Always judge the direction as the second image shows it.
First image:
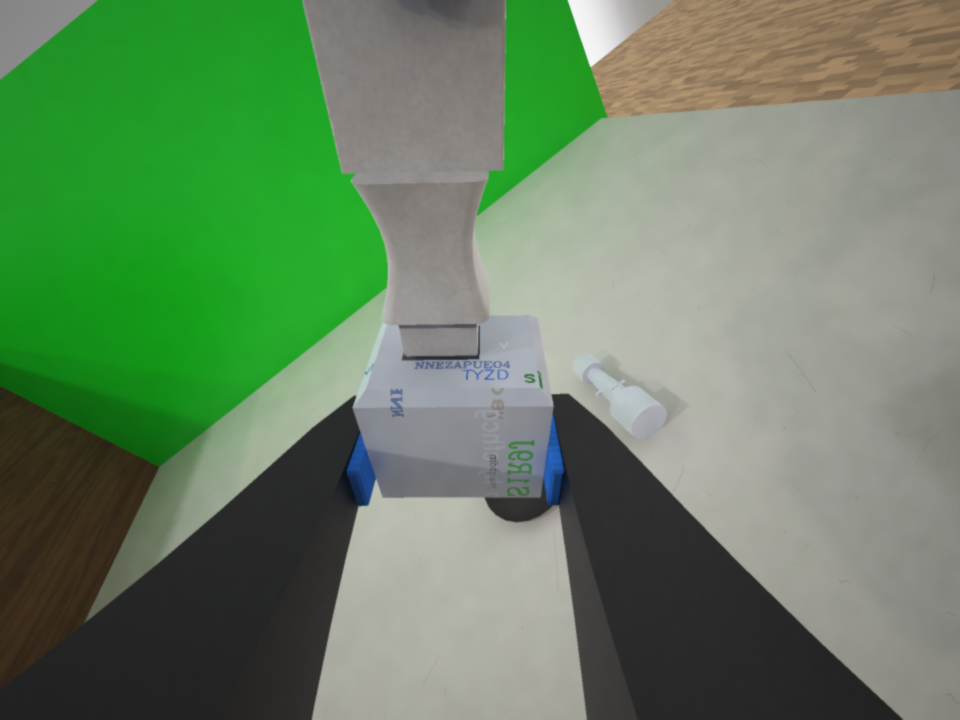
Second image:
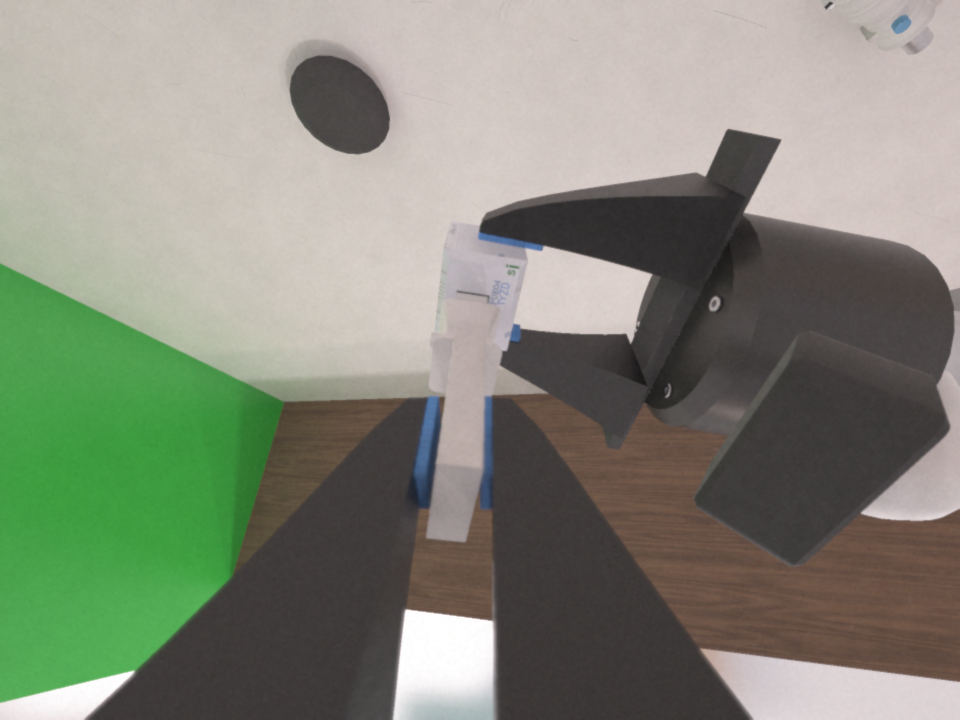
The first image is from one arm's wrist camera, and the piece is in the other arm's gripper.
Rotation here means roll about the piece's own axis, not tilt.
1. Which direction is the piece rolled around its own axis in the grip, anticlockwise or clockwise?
clockwise
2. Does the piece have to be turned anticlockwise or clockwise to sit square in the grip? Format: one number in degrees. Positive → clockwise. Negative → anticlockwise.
-10
